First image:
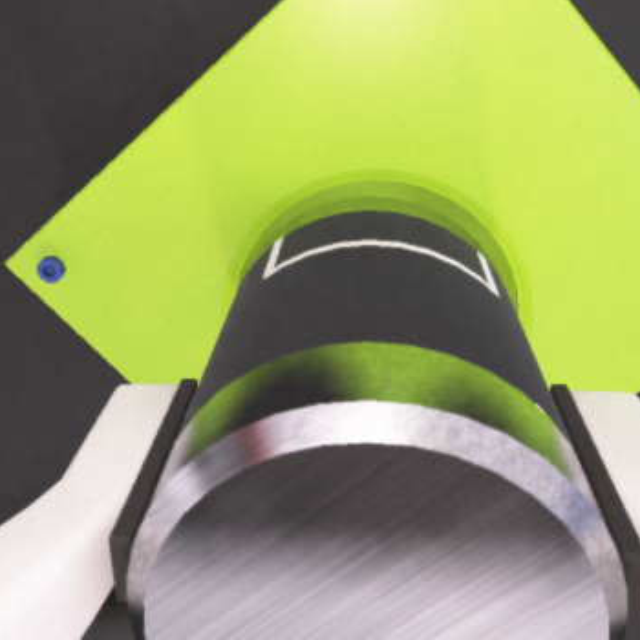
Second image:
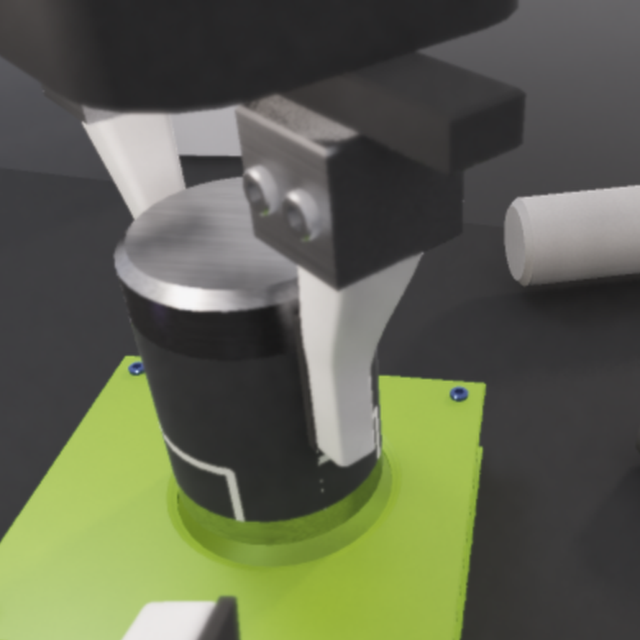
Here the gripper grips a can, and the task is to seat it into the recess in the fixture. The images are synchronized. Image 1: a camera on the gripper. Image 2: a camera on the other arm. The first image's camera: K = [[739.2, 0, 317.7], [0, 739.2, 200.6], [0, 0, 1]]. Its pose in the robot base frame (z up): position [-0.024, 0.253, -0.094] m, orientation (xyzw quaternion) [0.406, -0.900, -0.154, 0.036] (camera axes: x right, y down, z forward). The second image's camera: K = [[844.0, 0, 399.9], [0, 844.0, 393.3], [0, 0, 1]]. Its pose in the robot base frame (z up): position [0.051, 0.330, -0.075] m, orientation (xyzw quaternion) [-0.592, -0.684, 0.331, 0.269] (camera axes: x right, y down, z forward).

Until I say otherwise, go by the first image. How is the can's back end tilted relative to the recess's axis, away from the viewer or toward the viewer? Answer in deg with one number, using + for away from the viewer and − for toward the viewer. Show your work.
Leading end at (370,321)
50 mm back along its center line: (371,592)
If it were straight, that would be at (374,595)
The difference has a component of 3.1 px toward the viewer
At about 9.41 px/mm, that's 3.1 / 9.41 = 0.3 mm
Its back end leans asin(0.3 / 50) = 0° that way
Final answer: 0

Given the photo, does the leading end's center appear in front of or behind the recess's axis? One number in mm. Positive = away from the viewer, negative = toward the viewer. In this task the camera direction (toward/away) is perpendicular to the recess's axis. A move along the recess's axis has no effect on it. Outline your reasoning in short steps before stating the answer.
The first image: leading end at (370,321), recess at (375,318)
The second image: leading end at (282,473), recess at (285,478)
Let g be the gap along the axis, d the offset away from the first image's camera, and s the offset to the right in the first image
s ≈ -0.7 mm
In the first image it looks 0.5 mm out along the axis: 0.45 g + 0.89 d + 0.01 s = 0.5
In the second image it looks 1.2 mm out along the axis: 0.71 g + 0.34 d + 0.61 s = 1.2
Solving: g = 2.7 mm, d = -0.8 mm
Final answer: -0.8
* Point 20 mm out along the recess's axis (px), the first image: (377,390)
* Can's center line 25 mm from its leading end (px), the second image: (266,374)
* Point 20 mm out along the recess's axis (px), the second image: (273,402)
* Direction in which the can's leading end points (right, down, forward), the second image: [0.03, 0.77, 0.64]
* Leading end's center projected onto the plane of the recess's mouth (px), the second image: (284,482)
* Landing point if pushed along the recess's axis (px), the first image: (370,313)
